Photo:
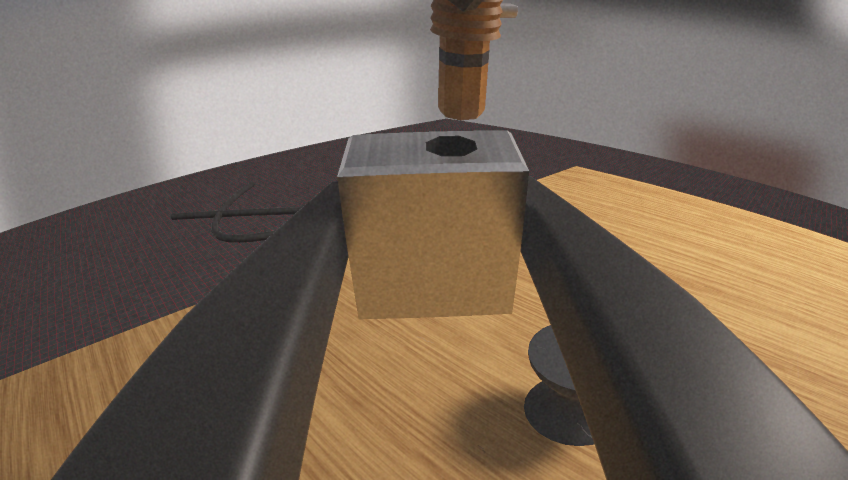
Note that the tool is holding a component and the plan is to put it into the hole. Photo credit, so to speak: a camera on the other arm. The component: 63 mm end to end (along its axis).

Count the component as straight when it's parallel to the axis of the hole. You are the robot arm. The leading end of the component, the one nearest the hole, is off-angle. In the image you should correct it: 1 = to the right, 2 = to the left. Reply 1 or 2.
1
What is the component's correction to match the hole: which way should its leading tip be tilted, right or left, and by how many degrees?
Right, 2 degrees
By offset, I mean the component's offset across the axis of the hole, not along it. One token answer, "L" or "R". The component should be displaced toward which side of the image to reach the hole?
L
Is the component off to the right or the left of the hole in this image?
The right
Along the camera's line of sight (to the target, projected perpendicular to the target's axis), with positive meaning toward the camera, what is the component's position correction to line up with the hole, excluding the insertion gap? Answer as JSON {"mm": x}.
{"mm": 4}
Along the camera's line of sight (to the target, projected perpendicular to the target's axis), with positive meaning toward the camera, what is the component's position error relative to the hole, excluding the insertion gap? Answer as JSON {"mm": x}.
{"mm": -4}
